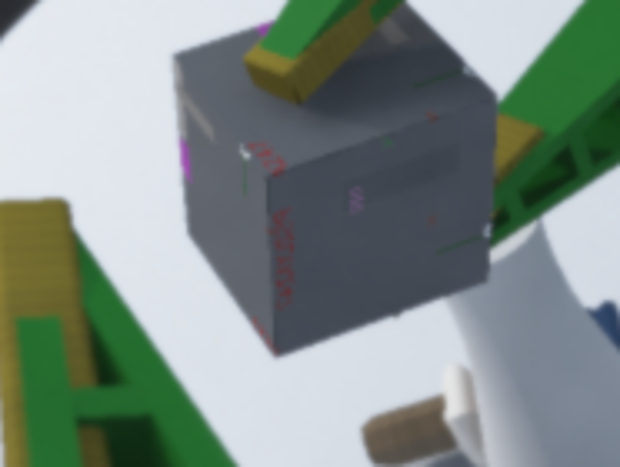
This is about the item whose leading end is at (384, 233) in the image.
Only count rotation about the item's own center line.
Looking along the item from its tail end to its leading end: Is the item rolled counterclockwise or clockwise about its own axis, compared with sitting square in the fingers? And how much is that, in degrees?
Counterclockwise, 17 degrees

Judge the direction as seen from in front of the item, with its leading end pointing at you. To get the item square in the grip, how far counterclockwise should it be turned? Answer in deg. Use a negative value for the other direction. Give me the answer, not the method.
+17

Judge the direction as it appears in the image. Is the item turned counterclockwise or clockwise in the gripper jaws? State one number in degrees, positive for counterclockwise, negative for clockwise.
-17

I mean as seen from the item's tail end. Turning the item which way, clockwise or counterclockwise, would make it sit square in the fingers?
Clockwise
